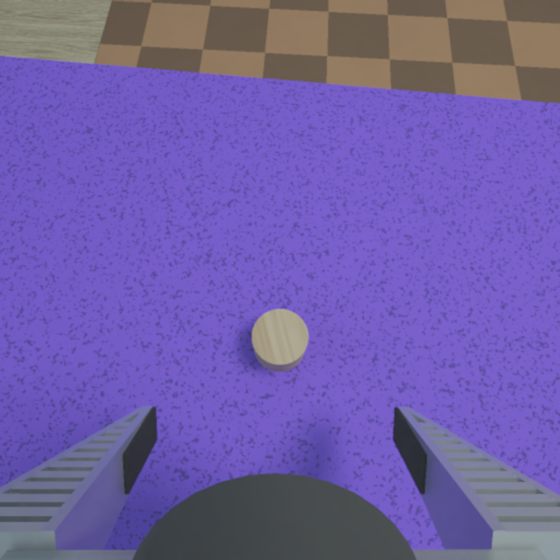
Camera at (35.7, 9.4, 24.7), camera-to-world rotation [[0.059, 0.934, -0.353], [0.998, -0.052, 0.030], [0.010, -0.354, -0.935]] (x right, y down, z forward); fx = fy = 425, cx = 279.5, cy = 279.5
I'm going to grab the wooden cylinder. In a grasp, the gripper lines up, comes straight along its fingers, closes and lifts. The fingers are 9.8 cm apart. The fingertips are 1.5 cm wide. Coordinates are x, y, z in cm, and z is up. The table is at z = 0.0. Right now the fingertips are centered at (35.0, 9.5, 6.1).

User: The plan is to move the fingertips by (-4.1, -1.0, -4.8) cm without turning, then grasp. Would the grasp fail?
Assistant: No.
